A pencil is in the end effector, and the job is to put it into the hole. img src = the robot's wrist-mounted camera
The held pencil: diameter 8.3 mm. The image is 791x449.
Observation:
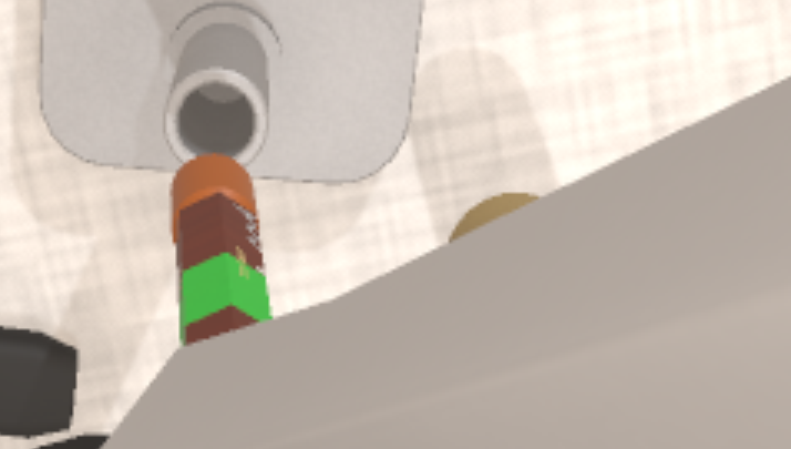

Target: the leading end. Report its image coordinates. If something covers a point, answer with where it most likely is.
[211, 190]
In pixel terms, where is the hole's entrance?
[215, 123]
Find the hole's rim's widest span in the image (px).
78 px
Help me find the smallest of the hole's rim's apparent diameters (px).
77 px
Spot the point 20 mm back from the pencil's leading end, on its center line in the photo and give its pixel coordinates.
[219, 267]
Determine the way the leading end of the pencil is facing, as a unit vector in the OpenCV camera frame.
[-0.02, -0.50, 0.87]
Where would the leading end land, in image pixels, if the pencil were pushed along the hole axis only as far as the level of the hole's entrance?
[217, 143]
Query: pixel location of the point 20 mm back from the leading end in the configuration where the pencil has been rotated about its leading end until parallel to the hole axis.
[205, 237]
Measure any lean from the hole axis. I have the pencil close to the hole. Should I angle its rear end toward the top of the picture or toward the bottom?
Top
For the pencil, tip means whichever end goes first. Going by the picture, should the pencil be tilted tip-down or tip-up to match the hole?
tip-down
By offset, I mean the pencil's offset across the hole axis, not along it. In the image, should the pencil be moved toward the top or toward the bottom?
Top
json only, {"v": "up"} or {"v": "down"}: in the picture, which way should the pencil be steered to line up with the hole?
{"v": "up"}
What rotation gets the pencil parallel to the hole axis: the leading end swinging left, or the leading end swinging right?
right
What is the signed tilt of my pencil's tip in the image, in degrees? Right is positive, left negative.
-3°
